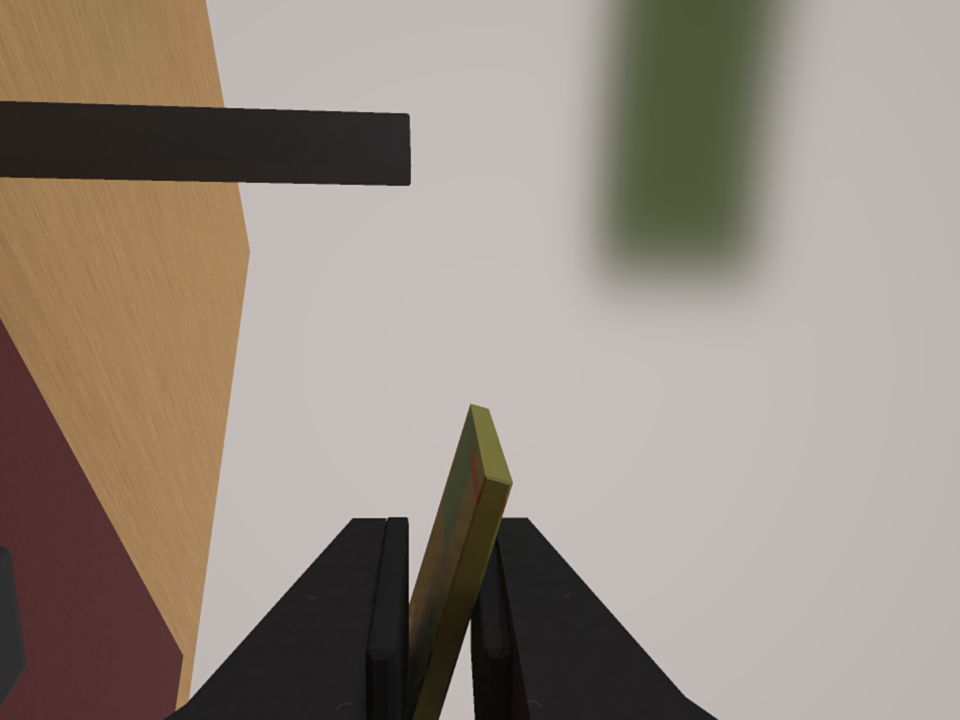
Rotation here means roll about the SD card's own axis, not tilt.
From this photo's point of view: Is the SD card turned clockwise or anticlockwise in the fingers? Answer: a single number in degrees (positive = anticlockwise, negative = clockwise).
-16
